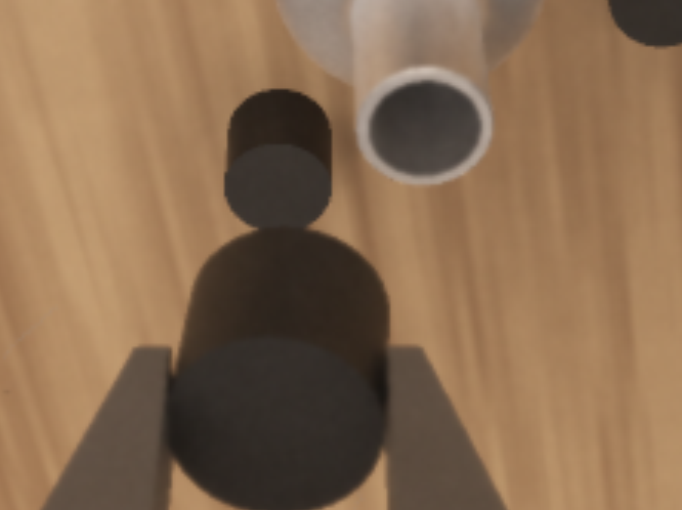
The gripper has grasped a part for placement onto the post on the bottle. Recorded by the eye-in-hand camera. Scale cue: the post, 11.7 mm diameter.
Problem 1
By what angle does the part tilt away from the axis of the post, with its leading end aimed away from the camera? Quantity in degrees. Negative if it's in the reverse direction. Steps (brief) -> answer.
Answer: Leading end at [290, 311]
10 mm back along its center line: [280, 383]
If it were straight, that would be at [288, 392]
The difference has a component of 9.1 px toward the camera
At about 10.19 px/mm, that's 9.1 / 10.19 = 0.9 mm
Its tail end leans asin(0.9 / 10) = 5° that way, so its leading end points away from the camera
Answer: 5
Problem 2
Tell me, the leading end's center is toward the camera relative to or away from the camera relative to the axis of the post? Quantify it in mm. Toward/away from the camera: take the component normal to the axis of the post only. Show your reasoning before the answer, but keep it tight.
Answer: Leading end at [290, 311], post at [425, 129]
Gap along the axis ≈ 16.2 mm
Pushed straight on, it lands at [291, 196]
Its miss has a component of 62.7 px away from the camera
Scale that way ≈ 9.78 px/mm
Offset = 62.7 / 9.78 = 6.4 mm
Answer: 6.4 mm away
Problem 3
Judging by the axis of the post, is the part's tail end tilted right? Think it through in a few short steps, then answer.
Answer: Leading end at [290, 311]
10 mm back along its center line: [280, 383]
If it were straight, that would be at [288, 392]
The difference has a component of 7.7 px left
At about 13.28 px/mm, that's 7.7 / 13.28 = 0.6 mm
Its tail end leans asin(0.6 / 10) = 3° that way, so its leading end points right
Answer: no
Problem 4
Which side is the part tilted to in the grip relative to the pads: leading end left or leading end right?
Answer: right
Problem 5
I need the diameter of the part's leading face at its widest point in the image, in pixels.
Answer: 201
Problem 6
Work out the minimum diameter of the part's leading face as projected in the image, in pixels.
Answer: 168
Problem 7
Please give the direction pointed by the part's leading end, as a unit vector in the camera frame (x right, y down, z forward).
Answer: [0.06, -0.52, 0.85]
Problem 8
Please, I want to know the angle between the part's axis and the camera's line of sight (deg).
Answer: 33
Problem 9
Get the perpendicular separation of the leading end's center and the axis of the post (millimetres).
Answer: 13.2
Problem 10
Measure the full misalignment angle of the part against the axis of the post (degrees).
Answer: 6
